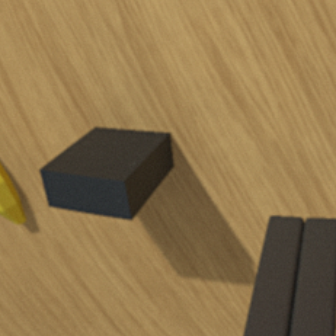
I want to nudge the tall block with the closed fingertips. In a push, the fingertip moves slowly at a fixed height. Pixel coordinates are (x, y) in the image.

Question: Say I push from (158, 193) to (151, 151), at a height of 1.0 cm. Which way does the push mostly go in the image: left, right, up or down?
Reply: up

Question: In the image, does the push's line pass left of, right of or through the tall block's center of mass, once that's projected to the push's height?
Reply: Right of it

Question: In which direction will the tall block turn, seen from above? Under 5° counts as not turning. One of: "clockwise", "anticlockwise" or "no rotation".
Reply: anticlockwise
